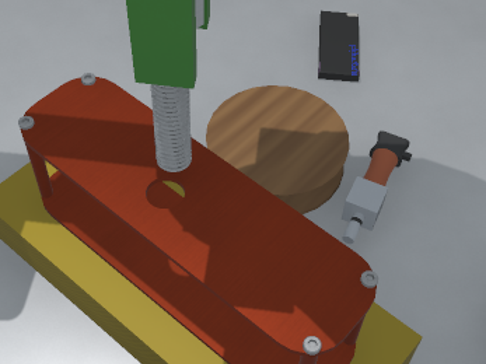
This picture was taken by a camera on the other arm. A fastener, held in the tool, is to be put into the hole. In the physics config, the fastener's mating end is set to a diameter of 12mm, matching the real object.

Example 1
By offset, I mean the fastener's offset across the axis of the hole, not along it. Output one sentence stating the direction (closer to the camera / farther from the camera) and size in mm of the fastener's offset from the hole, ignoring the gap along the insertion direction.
The fastener is 10.0 mm farther from the camera.
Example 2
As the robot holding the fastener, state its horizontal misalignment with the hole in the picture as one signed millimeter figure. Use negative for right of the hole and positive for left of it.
-3.7 mm
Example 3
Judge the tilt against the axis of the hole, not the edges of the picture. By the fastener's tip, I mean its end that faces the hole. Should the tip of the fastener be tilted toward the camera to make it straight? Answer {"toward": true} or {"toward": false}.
{"toward": false}
